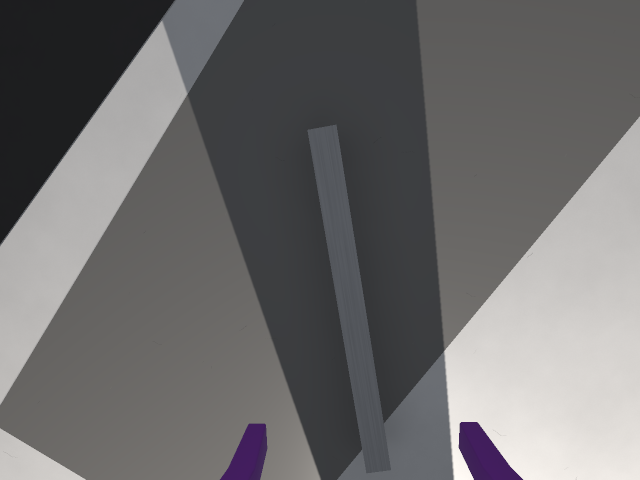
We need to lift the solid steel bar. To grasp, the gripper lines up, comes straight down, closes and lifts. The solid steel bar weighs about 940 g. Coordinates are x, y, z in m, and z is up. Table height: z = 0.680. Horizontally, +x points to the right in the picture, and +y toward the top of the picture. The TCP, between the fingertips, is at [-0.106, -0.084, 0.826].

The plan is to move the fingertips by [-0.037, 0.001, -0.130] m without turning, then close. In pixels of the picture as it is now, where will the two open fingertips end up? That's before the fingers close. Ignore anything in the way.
[245, 308] and [344, 307]

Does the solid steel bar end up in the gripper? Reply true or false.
false

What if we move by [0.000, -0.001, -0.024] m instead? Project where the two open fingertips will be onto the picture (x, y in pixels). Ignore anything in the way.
[276, 399] and [439, 397]

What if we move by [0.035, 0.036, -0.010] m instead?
[359, 334] and [548, 331]

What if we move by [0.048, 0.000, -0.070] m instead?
[374, 350] and [503, 348]
